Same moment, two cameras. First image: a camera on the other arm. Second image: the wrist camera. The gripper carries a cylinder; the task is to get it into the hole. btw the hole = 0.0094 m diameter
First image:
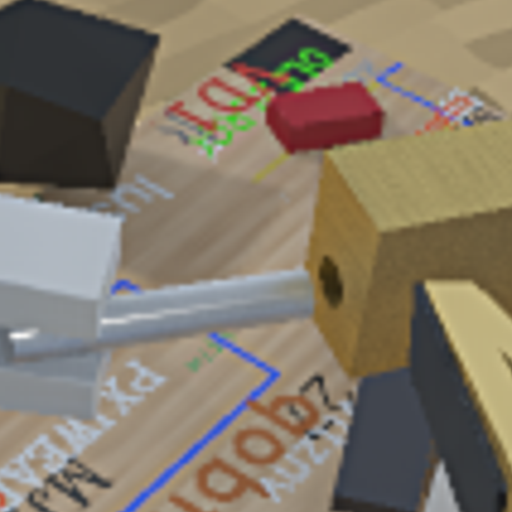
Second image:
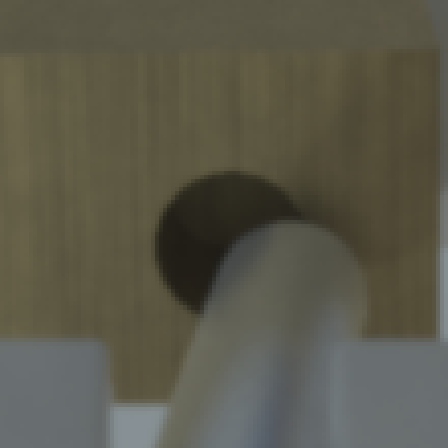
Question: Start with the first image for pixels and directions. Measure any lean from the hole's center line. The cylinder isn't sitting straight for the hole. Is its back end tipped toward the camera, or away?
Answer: Toward

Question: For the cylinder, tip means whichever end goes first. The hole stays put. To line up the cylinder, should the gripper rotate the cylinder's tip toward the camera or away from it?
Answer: Rotate the tip 3° toward the camera.

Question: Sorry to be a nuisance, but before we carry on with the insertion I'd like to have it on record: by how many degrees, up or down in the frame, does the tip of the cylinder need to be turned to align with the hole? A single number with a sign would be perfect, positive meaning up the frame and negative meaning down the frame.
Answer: +3°

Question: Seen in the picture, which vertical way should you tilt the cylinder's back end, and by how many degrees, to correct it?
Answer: Down, 3°

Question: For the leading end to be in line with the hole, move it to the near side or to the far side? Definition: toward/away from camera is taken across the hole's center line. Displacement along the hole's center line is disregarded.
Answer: Near side

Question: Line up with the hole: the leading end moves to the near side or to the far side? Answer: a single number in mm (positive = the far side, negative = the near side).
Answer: -4.0

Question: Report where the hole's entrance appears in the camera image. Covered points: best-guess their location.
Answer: (330, 282)

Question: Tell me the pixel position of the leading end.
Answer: (303, 293)

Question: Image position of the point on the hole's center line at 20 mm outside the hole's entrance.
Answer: (224, 304)

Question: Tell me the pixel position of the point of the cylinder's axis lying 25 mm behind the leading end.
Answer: (172, 313)

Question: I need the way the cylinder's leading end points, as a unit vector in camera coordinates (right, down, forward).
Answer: [0.93, -0.12, 0.33]

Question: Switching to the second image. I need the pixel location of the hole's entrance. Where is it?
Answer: (231, 247)

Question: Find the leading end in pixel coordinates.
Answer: (291, 296)

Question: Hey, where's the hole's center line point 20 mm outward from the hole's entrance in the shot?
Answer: (225, 339)

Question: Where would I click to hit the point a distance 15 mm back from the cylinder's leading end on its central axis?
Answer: (272, 366)

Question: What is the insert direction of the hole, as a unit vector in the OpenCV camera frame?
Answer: [0.03, -0.26, 0.97]

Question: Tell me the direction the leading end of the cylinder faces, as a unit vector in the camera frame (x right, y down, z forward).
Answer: [0.10, -0.25, 0.96]

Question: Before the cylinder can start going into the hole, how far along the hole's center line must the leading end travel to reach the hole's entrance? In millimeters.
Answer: 3.9 mm

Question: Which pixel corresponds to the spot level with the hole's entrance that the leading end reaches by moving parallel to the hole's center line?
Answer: (290, 279)

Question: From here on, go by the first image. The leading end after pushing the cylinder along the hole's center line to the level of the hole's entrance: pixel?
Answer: (323, 289)
